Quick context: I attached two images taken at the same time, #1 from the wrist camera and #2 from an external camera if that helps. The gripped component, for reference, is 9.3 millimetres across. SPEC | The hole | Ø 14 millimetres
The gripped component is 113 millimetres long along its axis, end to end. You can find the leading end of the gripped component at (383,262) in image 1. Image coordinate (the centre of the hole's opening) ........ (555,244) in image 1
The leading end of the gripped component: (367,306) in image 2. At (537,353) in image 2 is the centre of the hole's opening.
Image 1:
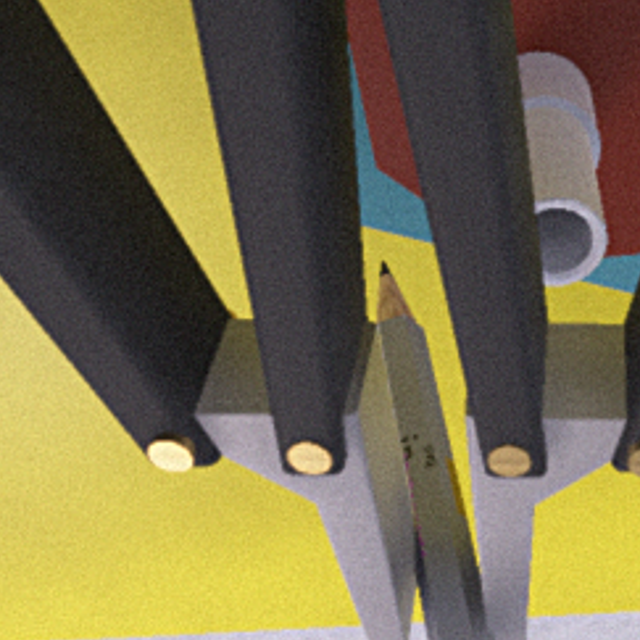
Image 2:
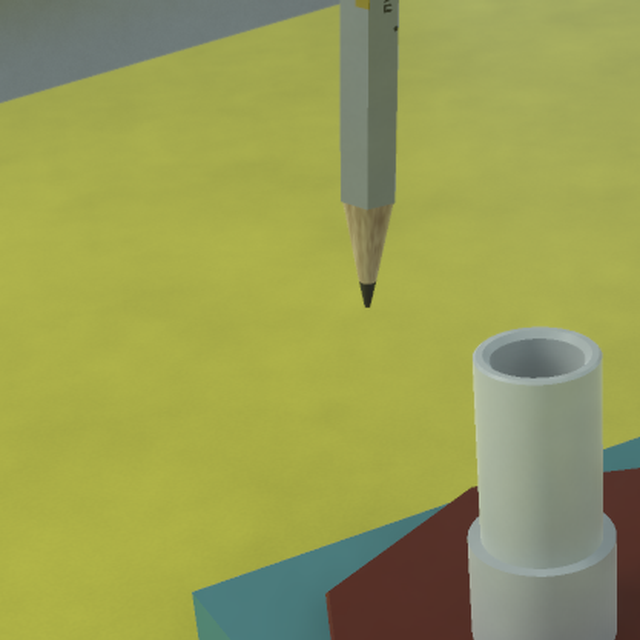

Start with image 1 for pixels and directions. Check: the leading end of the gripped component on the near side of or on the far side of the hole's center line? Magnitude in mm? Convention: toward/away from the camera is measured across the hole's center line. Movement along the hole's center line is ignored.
far side, 3.0 mm
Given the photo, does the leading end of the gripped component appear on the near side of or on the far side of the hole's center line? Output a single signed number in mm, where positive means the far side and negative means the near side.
3.0
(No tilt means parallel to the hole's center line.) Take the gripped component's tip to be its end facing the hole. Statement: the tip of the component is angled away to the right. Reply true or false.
false
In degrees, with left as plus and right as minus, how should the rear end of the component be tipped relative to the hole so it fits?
+9°
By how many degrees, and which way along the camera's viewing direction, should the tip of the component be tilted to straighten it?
2° away from the camera
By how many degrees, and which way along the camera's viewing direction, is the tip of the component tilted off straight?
2° toward the camera
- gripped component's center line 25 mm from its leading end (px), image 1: (402,358)
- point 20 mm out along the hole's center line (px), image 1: (565,315)
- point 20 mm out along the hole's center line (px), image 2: (533,223)
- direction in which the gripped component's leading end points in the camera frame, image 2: [-0.05, 0.83, 0.55]
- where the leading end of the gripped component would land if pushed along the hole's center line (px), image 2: (367,307)
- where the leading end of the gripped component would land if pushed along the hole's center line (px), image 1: (383,262)
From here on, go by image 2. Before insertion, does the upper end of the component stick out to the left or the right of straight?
right
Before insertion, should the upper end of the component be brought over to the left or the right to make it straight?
left
